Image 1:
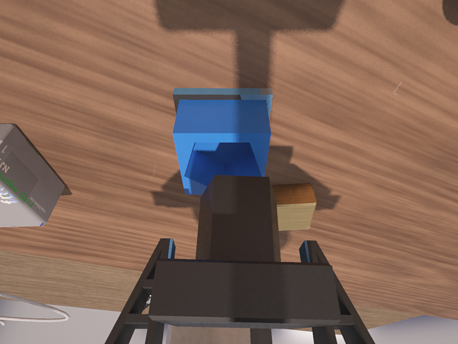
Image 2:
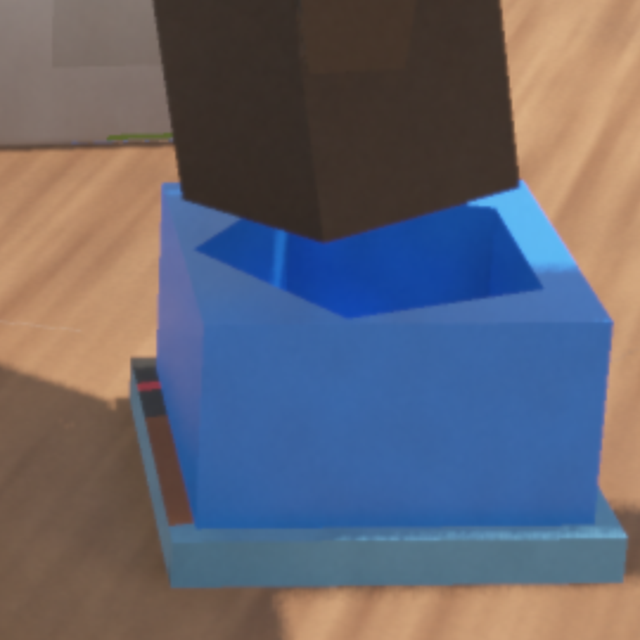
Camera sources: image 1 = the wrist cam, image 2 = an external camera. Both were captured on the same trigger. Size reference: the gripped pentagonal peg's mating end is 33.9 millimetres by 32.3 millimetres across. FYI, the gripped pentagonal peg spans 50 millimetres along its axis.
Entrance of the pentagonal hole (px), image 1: x=222, y=167
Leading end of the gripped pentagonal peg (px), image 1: x=239, y=192
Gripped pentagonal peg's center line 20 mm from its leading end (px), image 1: x=239, y=238
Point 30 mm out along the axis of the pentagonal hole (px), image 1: x=221, y=227
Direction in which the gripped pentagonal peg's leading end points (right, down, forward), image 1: [0.02, -0.85, 0.52]
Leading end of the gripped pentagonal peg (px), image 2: x=357, y=173
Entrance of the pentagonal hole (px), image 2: x=373, y=248
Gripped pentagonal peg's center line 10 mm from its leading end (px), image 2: x=345, y=80
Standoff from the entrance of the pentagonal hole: 11.2 mm
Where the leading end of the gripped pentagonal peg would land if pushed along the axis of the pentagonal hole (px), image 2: x=351, y=275
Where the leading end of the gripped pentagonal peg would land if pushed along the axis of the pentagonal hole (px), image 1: x=238, y=173
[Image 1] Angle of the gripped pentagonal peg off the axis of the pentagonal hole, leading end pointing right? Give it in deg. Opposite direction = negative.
+1
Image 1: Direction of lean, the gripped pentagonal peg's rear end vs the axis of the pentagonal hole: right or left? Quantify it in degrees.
Left, 1°
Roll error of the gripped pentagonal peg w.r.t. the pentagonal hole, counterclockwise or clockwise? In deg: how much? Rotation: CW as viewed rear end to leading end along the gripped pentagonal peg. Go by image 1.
Clockwise, 2°
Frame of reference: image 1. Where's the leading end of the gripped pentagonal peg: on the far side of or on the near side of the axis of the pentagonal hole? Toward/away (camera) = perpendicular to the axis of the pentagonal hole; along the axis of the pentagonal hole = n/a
Far side
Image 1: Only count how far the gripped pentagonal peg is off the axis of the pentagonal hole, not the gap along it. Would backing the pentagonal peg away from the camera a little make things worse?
Yes
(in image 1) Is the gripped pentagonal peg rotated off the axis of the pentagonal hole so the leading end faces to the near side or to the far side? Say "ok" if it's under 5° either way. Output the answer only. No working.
Near side
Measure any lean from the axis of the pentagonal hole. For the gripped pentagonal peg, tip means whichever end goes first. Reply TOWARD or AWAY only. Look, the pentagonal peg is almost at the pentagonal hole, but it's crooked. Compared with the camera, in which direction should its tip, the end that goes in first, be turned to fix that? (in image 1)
AWAY
